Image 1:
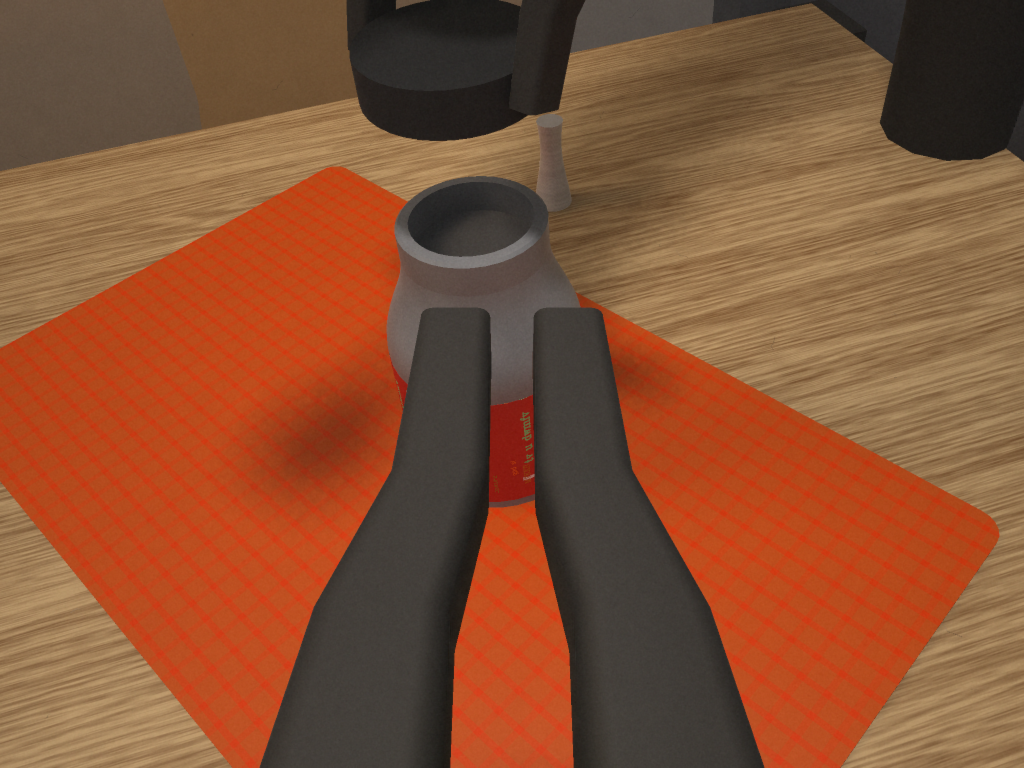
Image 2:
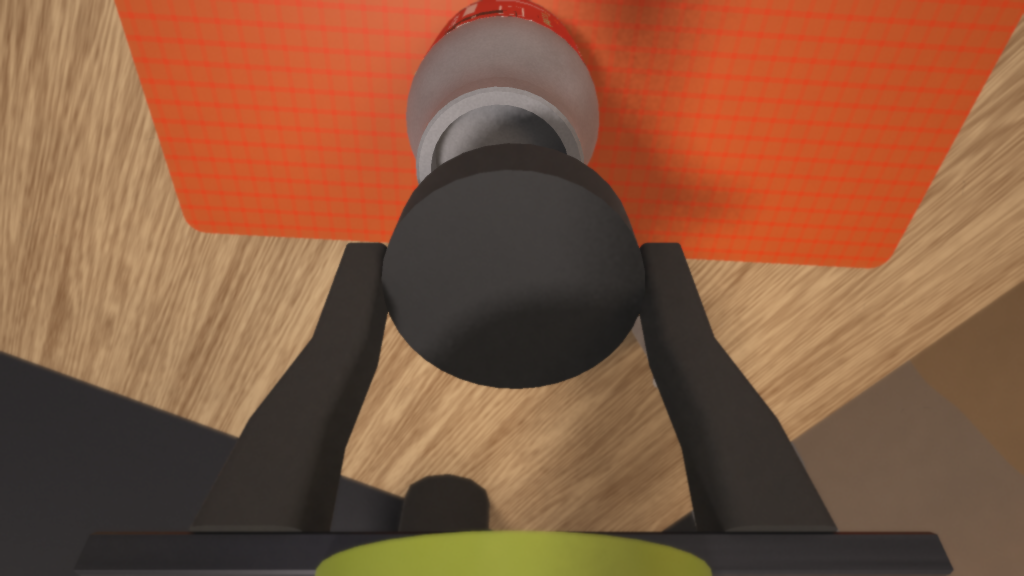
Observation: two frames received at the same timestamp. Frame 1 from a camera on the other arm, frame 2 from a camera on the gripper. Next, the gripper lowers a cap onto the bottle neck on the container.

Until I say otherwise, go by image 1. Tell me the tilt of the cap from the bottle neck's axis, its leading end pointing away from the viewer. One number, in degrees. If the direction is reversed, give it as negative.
1

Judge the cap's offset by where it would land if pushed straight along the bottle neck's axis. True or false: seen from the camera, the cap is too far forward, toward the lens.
False

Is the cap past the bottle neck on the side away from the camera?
Yes
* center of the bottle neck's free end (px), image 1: [470, 217]
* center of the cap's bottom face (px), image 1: [453, 89]
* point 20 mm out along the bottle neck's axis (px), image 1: [464, 166]
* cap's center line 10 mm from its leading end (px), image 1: [449, 59]
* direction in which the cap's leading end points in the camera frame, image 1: [0.07, 0.68, 0.73]
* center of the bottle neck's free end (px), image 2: [500, 175]
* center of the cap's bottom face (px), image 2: [514, 258]
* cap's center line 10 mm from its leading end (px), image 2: [513, 280]
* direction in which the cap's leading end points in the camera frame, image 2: [0.02, -0.56, 0.83]
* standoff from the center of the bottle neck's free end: 0.0440 m
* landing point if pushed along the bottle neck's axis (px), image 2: [514, 185]
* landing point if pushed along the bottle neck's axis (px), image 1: [468, 208]
